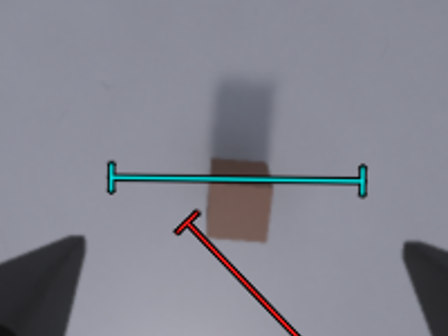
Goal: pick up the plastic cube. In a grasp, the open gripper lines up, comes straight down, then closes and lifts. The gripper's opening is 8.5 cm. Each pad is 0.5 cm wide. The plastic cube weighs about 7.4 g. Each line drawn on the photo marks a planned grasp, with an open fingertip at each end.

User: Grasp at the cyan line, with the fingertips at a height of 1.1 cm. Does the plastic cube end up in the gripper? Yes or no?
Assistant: Yes
